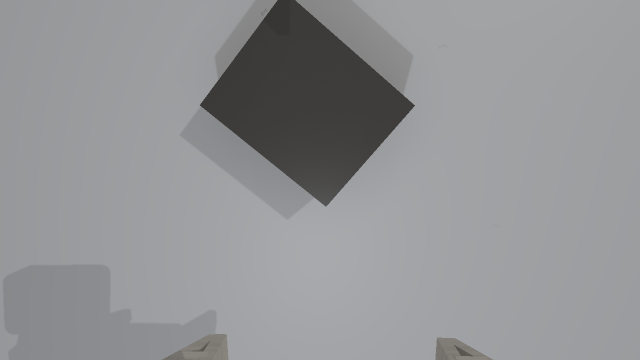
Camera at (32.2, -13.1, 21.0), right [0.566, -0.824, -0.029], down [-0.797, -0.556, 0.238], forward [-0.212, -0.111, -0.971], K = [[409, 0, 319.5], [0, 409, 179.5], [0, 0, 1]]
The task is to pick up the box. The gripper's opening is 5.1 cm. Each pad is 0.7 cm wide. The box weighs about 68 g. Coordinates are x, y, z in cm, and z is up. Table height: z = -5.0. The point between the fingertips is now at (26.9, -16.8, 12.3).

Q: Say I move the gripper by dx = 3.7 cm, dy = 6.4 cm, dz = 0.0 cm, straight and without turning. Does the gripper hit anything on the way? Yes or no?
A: No
